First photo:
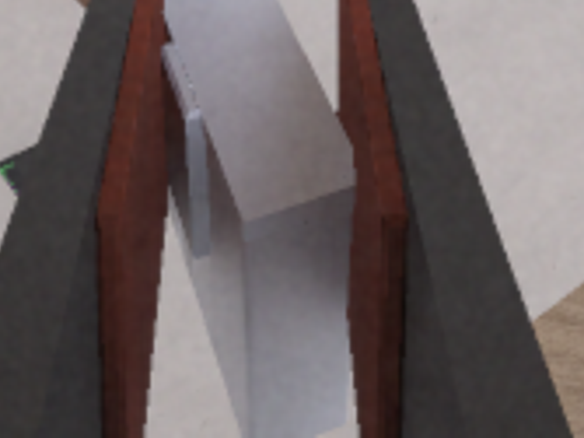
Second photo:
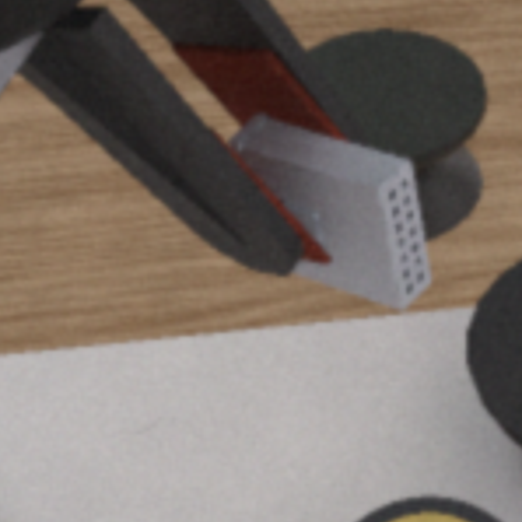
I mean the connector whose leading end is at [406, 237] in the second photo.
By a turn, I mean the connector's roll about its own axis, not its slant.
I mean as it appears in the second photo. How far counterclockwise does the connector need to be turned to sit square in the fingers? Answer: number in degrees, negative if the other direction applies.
+20
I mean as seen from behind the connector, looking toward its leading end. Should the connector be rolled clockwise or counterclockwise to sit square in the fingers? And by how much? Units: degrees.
clockwise, 20 deg
